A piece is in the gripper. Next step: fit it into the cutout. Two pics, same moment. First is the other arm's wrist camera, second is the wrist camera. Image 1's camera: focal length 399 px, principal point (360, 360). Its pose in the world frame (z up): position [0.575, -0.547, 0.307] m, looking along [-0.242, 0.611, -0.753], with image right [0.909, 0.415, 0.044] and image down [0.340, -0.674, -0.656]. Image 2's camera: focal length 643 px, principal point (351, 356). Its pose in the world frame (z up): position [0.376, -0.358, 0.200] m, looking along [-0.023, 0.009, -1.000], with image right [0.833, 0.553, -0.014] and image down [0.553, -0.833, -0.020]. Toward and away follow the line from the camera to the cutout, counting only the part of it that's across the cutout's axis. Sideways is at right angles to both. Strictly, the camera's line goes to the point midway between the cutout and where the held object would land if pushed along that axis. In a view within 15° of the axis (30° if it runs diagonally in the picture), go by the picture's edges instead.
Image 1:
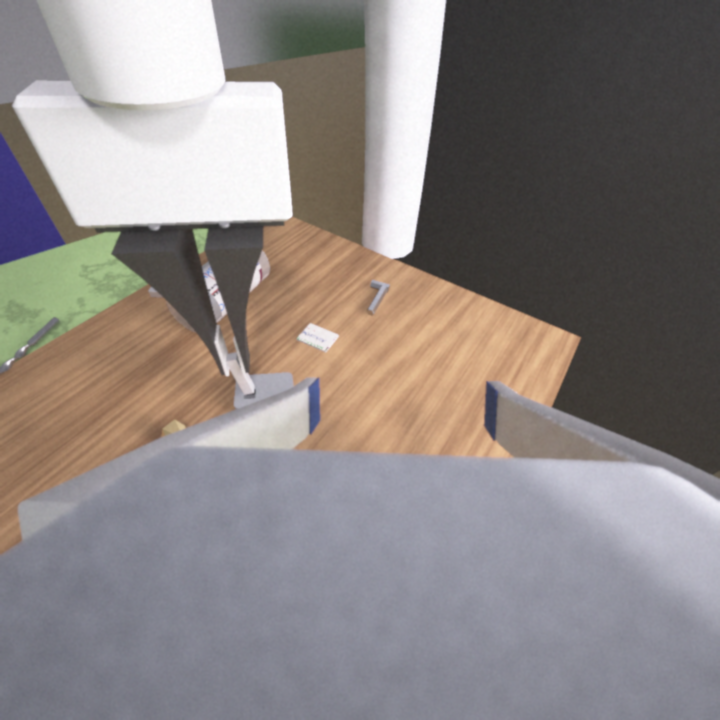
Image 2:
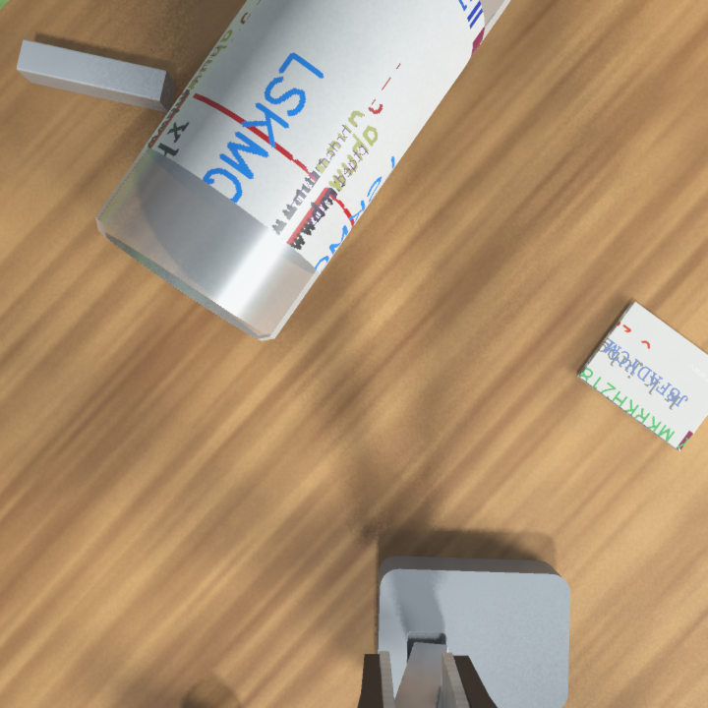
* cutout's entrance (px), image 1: (249, 393)
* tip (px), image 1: (249, 390)
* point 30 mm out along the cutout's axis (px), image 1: (243, 370)
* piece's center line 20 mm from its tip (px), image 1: (239, 373)
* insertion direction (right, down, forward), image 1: [-0.04, 0.66, 0.75]
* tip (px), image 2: (430, 661)
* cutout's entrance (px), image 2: (426, 652)
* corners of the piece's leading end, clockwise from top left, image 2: (413, 642), (448, 645), (448, 681), (413, 678)
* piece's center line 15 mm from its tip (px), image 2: (424, 686)
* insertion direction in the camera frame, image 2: [0.01, 0.02, 1.00]
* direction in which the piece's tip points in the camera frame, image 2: [0.20, 0.12, 0.97]
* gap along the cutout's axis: 0.51 cm
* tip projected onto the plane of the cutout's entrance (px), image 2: (428, 652)
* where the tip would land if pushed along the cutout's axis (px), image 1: (250, 393)
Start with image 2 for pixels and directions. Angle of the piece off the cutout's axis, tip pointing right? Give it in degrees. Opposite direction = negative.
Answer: 9
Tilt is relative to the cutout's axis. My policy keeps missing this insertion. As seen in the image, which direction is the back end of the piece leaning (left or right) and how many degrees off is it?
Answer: Left, 9 degrees
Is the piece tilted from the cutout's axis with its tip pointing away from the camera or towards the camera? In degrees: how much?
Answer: 8 deg away
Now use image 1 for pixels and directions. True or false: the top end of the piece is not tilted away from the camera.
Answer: False
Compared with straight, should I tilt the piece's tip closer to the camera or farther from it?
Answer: Farther from the camera.
